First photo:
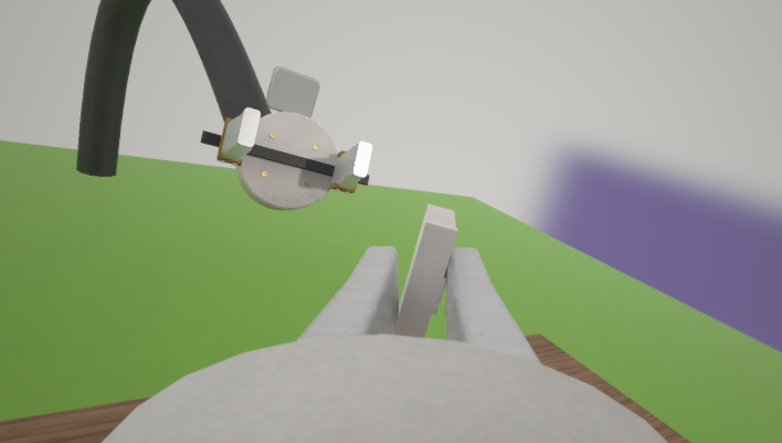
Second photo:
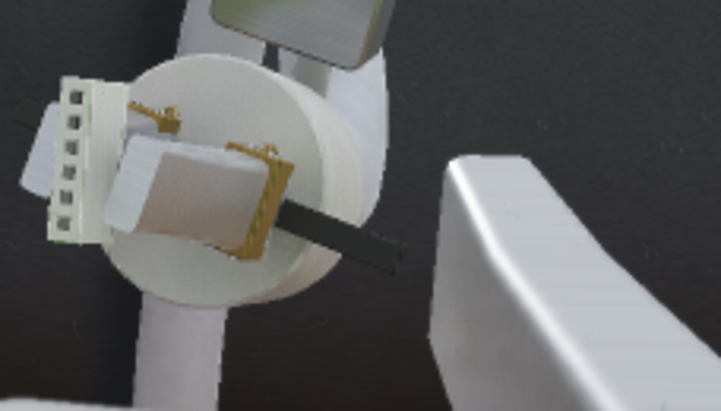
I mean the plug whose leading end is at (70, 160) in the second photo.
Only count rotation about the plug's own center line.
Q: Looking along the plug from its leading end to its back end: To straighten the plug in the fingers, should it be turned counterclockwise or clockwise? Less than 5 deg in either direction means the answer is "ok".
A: clockwise

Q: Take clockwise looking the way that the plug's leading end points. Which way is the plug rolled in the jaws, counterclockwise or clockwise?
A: clockwise

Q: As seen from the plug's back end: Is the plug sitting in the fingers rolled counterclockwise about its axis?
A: no
